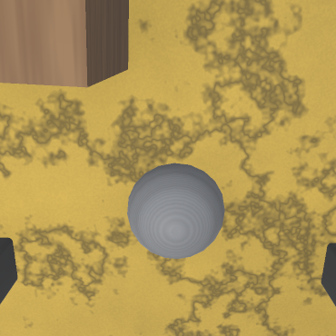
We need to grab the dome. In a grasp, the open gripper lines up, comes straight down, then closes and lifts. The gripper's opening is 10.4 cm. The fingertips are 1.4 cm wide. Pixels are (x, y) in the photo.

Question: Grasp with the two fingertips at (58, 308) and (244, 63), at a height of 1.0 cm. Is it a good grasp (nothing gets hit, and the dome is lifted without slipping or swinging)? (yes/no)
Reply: no
